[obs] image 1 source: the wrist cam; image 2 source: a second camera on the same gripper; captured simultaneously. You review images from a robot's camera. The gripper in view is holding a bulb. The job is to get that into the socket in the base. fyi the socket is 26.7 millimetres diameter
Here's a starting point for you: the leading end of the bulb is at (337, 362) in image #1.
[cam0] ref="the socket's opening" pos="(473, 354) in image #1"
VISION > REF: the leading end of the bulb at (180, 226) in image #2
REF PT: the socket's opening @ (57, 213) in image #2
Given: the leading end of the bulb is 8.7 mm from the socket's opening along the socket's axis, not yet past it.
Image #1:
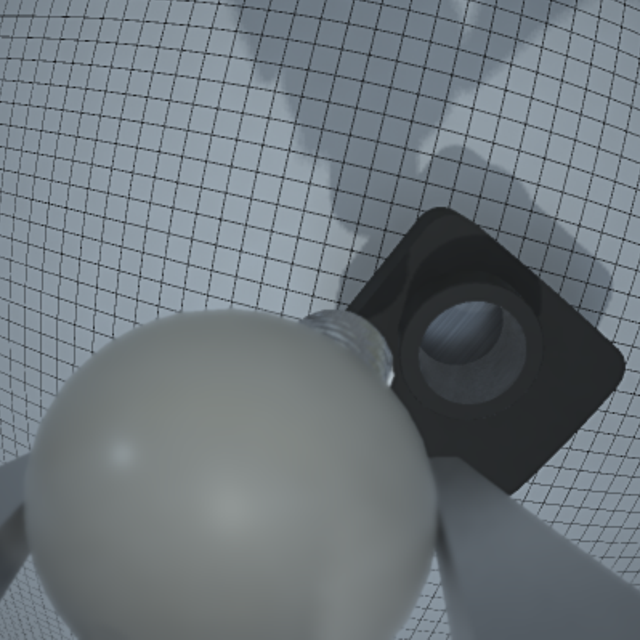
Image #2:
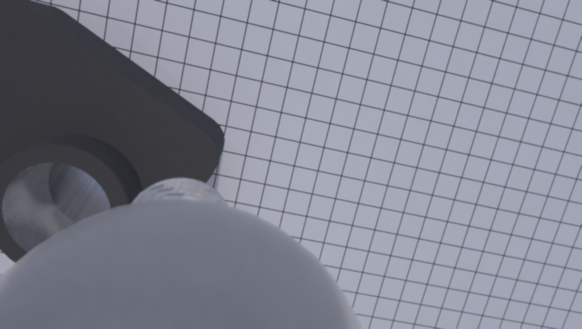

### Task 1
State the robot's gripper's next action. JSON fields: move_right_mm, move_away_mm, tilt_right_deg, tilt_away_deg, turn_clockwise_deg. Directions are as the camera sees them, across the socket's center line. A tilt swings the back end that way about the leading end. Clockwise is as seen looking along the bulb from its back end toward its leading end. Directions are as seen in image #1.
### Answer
{"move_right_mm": 31.7, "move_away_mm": 5.4, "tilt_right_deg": 8, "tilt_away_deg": 3, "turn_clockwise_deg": 0}
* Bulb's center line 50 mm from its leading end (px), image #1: (250, 483)
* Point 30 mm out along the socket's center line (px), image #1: (499, 412)
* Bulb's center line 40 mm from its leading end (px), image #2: (176, 324)
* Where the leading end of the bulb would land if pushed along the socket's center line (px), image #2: (185, 214)
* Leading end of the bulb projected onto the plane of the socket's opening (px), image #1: (340, 349)

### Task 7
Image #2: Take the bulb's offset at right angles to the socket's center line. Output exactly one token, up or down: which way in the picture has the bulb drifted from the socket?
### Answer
down
